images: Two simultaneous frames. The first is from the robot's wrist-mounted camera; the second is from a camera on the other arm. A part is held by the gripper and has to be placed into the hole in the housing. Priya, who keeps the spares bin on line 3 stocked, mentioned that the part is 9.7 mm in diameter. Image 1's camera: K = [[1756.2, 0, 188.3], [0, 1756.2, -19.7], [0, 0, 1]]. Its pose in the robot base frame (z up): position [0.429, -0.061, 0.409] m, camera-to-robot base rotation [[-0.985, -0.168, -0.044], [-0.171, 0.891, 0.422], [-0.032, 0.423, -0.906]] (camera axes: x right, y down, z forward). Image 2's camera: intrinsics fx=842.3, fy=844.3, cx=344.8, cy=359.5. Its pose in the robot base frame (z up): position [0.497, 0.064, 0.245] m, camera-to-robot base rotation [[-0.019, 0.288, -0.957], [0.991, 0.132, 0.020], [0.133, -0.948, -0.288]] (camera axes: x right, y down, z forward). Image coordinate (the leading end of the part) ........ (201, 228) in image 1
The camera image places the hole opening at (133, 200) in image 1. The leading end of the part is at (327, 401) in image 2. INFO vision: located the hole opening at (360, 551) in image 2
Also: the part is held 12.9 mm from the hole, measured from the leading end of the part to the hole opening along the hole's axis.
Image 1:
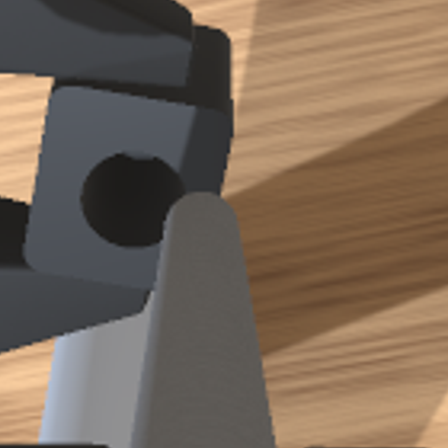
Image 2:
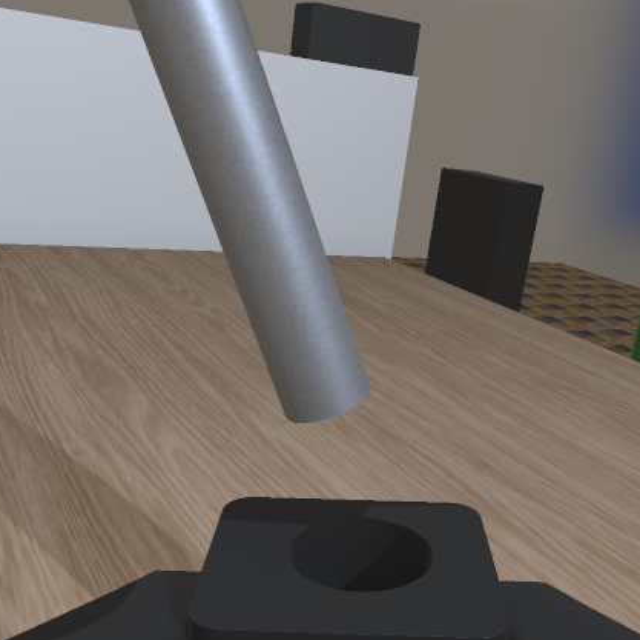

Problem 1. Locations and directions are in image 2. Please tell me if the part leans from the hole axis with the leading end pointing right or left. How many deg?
Right, 19°
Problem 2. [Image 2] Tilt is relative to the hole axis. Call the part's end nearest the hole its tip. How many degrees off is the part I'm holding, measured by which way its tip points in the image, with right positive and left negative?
19°
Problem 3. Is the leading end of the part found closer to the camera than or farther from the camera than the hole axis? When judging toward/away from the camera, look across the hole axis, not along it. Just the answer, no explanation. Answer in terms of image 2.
Farther
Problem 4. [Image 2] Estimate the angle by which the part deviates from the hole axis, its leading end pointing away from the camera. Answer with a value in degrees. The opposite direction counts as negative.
3
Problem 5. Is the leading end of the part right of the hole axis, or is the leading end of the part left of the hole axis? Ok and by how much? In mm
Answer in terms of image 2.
Left, 4 mm
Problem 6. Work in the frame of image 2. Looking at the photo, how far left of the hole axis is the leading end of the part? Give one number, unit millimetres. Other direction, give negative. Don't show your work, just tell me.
4
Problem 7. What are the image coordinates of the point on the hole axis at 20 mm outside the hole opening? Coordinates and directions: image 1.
(126, 269)
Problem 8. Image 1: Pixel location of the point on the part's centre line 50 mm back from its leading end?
(202, 291)
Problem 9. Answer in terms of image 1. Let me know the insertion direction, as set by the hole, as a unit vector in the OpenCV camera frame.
[0.02, -0.32, 0.95]
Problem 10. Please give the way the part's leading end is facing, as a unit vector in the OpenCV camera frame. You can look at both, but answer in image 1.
[0.01, 0.01, 1.00]
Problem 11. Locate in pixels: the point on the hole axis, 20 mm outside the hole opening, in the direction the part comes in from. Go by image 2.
(366, 363)
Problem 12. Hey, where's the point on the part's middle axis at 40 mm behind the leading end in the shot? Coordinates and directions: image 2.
(191, 18)
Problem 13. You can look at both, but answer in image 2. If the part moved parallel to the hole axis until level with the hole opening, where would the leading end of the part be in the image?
(326, 510)
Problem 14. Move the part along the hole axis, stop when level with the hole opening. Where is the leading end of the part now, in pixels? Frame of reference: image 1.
(202, 185)
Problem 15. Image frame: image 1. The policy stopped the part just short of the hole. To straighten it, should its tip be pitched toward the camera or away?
Its tip should be pitched toward the camera.
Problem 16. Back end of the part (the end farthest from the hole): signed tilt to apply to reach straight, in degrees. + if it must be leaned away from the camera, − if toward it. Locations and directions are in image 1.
19°
